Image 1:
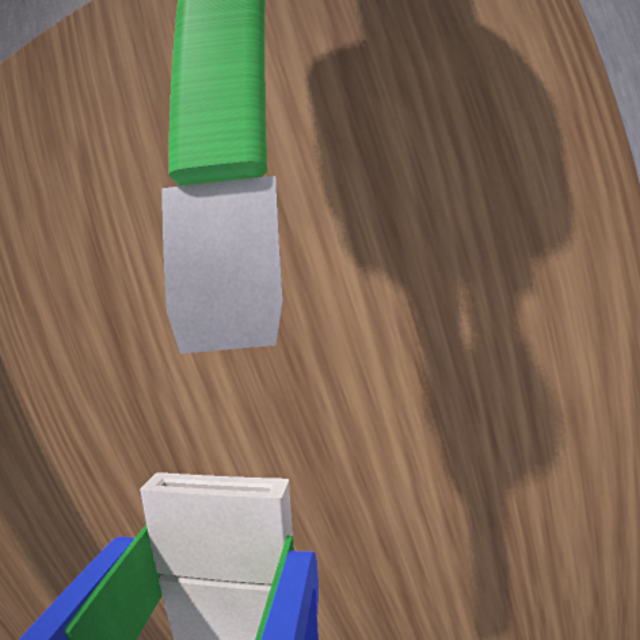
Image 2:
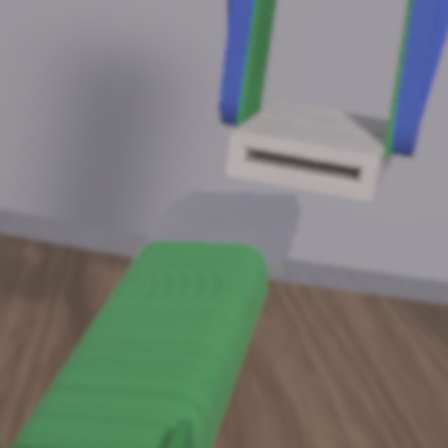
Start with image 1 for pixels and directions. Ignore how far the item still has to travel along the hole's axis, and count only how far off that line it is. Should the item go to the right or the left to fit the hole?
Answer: It should go to the left.

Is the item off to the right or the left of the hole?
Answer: It's off to the right.

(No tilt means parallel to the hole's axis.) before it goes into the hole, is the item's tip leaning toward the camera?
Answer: yes

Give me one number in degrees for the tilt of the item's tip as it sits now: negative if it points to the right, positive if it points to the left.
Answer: -2°
